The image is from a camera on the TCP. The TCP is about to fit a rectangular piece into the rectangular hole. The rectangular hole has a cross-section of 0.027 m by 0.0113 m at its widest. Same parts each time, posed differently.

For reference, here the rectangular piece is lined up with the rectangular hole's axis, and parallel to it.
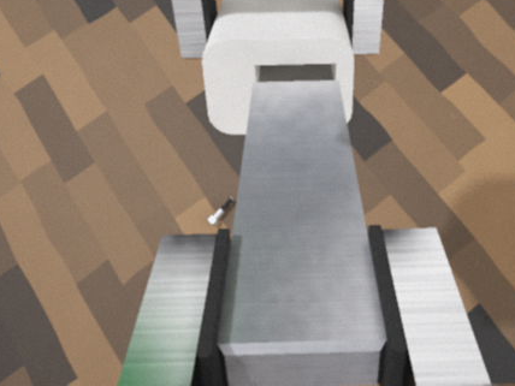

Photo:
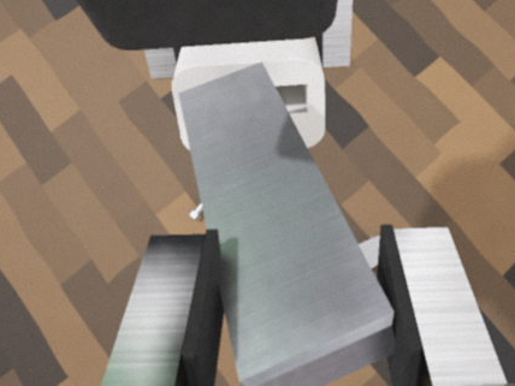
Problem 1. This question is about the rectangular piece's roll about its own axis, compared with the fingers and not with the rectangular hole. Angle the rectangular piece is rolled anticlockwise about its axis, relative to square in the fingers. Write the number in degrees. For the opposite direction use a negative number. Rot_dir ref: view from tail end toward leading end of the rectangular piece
13.2
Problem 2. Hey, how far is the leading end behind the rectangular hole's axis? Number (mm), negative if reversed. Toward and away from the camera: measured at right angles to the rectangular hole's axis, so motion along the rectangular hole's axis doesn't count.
-10
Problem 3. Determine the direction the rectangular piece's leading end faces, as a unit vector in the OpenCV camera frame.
[-0.30, -0.51, 0.81]
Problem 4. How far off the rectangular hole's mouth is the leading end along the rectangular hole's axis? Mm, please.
9 mm
